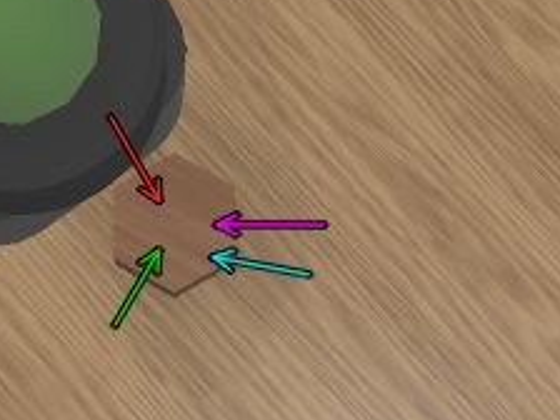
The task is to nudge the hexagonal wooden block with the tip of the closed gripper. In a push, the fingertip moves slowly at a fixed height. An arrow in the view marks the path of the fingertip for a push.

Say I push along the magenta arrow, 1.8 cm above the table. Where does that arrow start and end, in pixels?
From [324, 224] to [217, 224]

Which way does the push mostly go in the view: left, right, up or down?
left

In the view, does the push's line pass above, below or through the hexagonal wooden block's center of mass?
Through it

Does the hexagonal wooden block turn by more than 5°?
No
